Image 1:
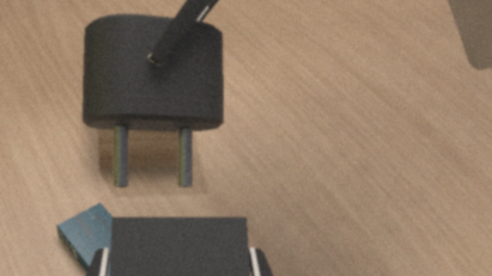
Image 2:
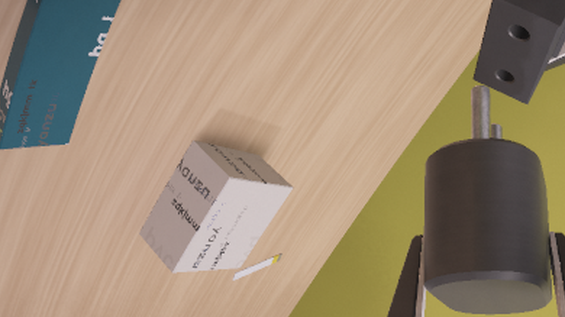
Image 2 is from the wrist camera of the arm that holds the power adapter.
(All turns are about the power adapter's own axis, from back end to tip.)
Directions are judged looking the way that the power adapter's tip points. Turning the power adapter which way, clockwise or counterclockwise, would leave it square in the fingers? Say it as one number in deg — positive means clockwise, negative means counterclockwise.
10
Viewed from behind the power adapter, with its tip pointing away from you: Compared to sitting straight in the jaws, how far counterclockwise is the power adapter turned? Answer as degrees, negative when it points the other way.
10
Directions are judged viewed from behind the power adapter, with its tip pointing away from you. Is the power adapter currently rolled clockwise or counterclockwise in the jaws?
Counterclockwise
